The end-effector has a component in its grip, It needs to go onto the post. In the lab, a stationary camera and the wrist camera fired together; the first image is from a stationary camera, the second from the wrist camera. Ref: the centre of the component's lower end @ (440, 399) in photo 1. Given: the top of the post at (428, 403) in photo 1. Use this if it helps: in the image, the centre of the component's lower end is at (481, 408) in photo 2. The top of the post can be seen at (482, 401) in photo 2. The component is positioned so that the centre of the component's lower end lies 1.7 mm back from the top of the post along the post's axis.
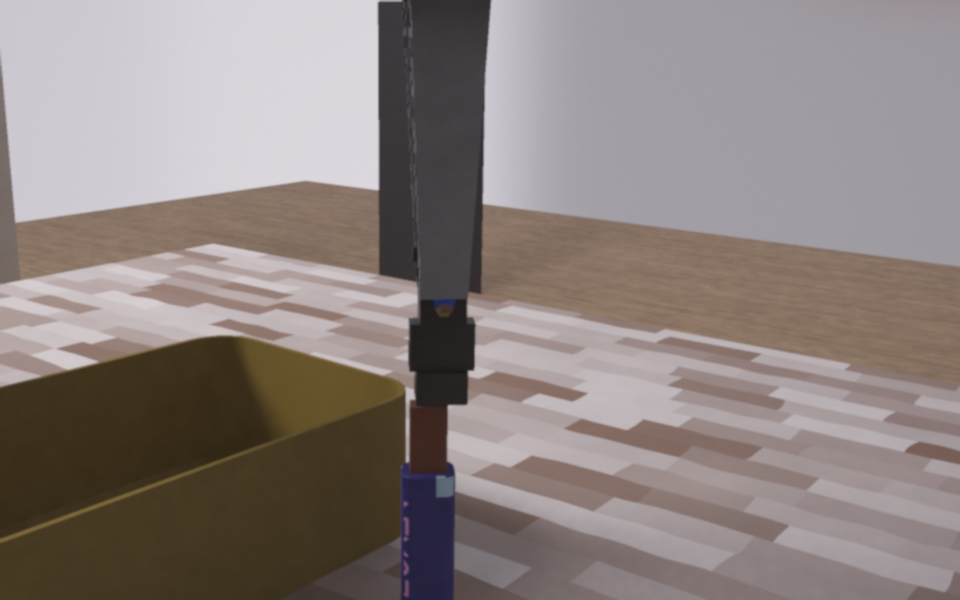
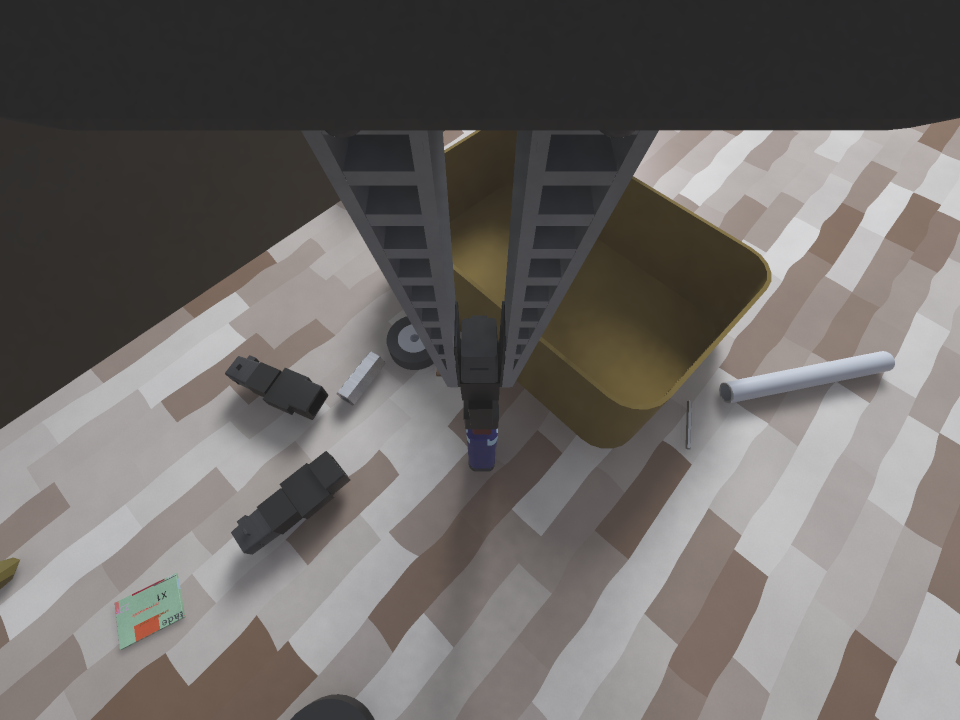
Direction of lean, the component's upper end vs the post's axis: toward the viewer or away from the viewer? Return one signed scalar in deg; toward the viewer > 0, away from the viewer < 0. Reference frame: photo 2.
0
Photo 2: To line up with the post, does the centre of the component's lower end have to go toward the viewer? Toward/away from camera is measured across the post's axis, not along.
No
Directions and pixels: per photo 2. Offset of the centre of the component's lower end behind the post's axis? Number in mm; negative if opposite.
-5
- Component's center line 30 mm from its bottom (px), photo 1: (441, 322)
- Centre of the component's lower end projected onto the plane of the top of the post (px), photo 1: (440, 403)
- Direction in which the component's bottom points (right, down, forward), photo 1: [-0.02, 0.97, 0.26]
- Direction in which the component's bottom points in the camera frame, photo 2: [0.02, 0.46, 0.89]
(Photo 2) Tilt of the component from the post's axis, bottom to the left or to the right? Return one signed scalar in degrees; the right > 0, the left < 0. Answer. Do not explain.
1
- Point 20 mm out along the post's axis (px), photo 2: (482, 382)
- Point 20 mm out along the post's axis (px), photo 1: (428, 352)
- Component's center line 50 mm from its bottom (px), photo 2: (479, 356)
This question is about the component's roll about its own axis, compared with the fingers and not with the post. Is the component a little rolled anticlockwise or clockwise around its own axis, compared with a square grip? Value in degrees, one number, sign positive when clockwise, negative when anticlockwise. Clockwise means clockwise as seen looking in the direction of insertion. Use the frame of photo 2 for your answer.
0
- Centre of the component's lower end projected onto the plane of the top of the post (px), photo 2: (481, 410)
